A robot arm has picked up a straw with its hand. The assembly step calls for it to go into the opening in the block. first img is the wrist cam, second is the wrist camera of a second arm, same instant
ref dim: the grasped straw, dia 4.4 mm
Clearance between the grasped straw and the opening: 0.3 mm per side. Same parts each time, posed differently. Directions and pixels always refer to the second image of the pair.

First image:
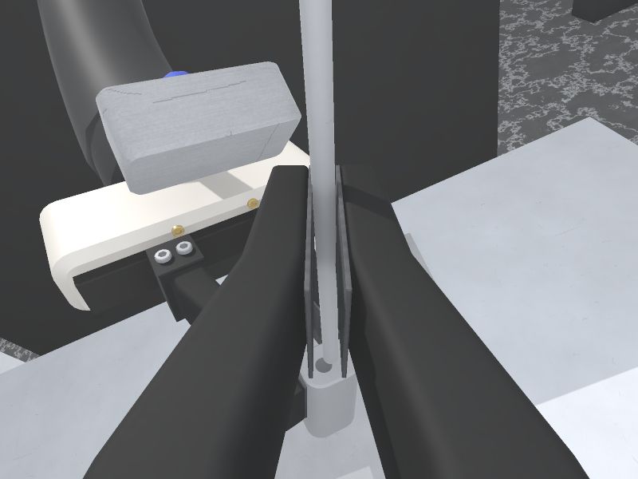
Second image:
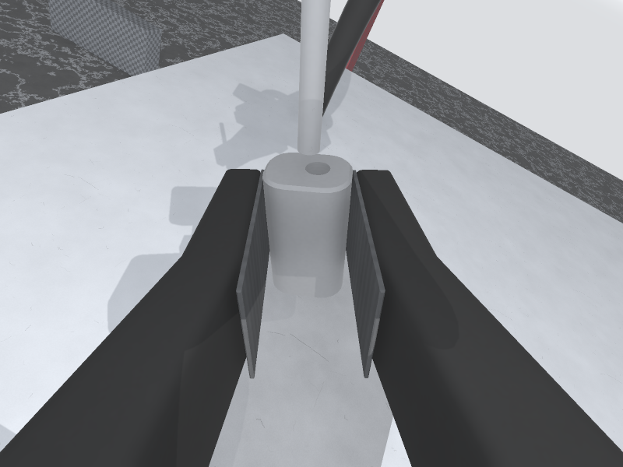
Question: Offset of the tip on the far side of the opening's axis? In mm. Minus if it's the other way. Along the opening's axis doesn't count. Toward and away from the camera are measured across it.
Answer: 1.0
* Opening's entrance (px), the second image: (317, 168)
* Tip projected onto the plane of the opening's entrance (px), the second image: (308, 165)

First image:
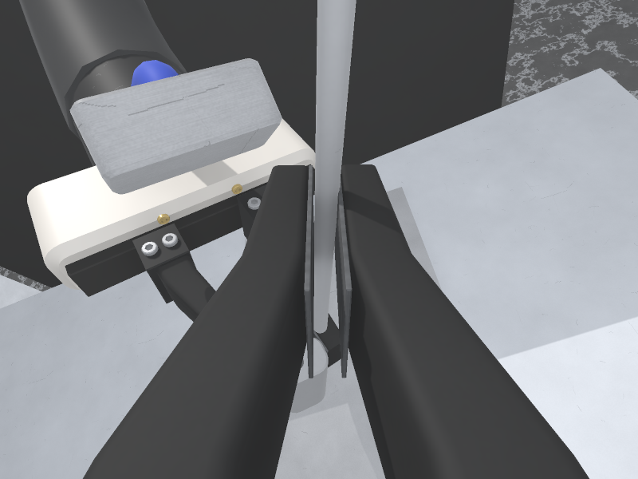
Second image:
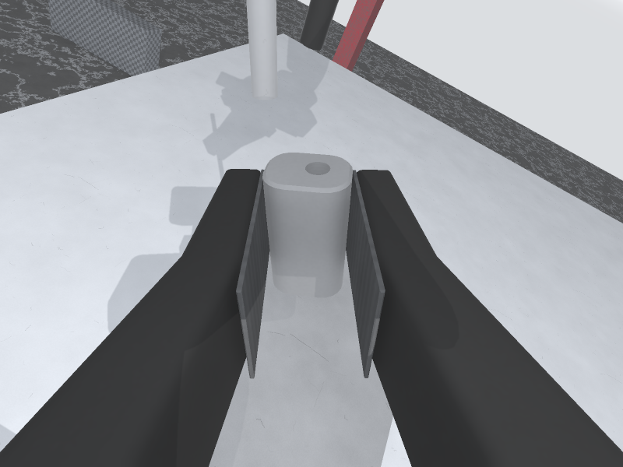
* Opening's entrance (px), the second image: (317, 168)
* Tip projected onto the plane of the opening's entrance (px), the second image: (270, 169)
